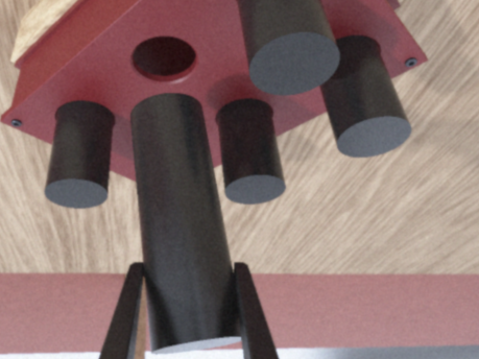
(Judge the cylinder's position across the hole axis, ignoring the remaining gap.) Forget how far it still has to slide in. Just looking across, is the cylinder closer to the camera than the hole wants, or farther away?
closer
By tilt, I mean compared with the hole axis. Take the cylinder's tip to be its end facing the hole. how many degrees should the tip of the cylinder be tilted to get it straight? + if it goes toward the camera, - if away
-5°
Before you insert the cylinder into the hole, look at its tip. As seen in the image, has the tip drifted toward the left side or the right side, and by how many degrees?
The left side, 6 degrees
